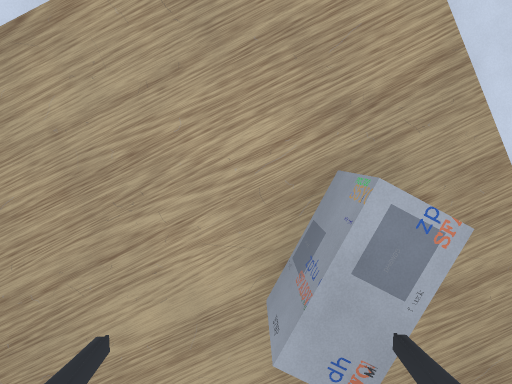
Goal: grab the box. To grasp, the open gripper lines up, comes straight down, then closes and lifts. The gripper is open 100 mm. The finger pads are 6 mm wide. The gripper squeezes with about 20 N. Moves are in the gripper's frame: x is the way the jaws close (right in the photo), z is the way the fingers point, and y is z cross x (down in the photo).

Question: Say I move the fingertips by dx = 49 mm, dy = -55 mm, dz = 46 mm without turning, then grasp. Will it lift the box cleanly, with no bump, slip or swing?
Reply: No

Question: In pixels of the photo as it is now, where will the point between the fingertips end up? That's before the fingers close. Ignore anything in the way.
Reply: (353, 178)

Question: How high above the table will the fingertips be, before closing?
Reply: 28 mm

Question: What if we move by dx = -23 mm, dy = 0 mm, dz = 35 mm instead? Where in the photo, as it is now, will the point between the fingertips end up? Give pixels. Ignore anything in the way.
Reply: (201, 298)

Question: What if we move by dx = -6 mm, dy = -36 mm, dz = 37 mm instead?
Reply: (238, 221)

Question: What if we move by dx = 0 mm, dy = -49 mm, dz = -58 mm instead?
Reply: (251, 259)

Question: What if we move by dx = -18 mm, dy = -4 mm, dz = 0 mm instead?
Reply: (200, 331)
